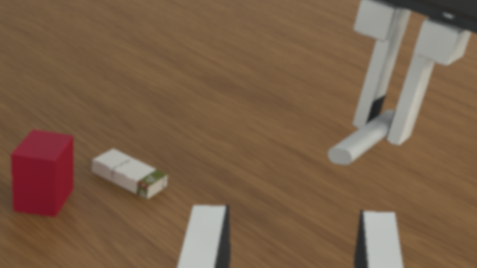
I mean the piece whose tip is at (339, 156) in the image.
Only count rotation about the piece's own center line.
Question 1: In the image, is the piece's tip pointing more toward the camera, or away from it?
toward

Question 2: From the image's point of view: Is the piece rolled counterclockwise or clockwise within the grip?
counterclockwise

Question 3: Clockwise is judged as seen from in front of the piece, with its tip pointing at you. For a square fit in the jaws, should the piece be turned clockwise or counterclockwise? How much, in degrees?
clockwise, 18°
